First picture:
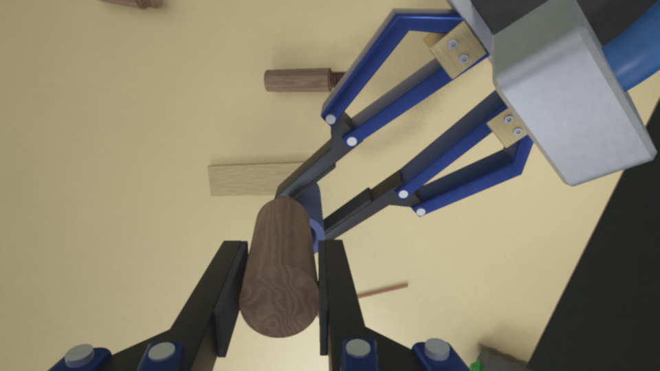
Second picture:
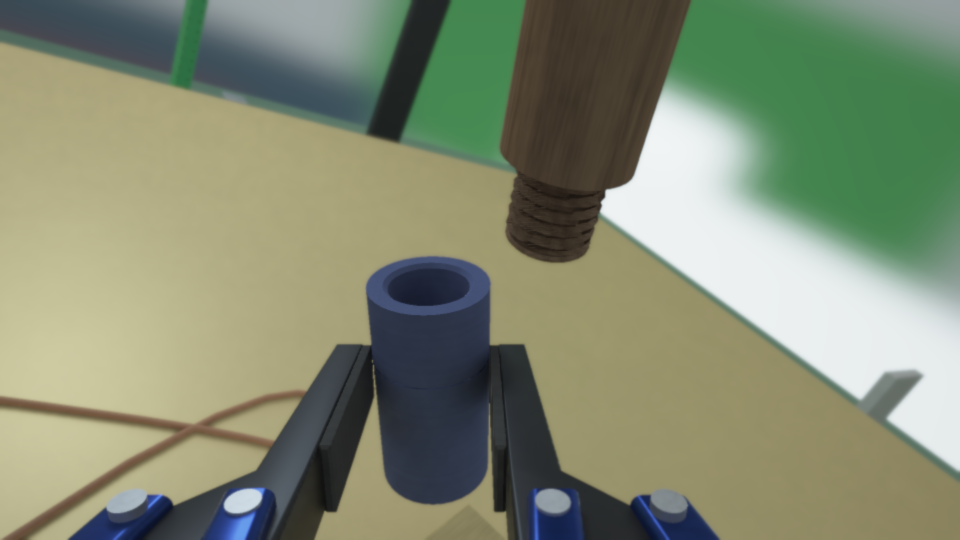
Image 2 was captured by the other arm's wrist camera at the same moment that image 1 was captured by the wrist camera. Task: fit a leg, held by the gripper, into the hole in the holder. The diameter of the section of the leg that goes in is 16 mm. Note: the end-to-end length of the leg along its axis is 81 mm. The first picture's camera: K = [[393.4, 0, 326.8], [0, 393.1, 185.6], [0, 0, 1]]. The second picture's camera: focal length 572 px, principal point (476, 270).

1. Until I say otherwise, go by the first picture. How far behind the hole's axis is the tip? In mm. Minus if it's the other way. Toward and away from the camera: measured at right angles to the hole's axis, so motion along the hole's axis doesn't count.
-24.4
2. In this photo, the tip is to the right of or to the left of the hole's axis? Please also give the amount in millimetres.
Left, 8.5 mm
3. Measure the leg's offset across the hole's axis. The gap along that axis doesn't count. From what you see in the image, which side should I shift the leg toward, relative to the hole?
The right
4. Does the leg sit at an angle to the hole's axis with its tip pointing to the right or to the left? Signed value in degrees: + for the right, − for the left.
-1
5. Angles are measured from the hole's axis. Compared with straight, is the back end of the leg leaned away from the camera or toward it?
Toward the camera
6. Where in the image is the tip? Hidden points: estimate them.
(283, 211)
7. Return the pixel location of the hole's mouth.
(299, 238)
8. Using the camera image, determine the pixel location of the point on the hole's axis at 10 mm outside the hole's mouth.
(299, 249)
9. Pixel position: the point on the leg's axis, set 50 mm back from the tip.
(281, 255)
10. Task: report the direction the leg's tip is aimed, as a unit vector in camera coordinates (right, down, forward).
[-0.10, -0.23, 0.97]
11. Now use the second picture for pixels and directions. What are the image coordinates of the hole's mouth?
(428, 282)
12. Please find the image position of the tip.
(546, 239)
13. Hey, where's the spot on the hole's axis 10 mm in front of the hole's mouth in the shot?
(426, 239)
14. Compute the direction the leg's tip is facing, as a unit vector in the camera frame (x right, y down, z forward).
[-0.13, 0.79, 0.60]
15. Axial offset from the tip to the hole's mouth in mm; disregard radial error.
15.5 mm
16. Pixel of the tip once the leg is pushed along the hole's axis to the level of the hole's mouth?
(541, 312)
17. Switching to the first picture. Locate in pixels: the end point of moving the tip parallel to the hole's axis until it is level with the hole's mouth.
(284, 196)
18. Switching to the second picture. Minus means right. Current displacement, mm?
-23.0 mm
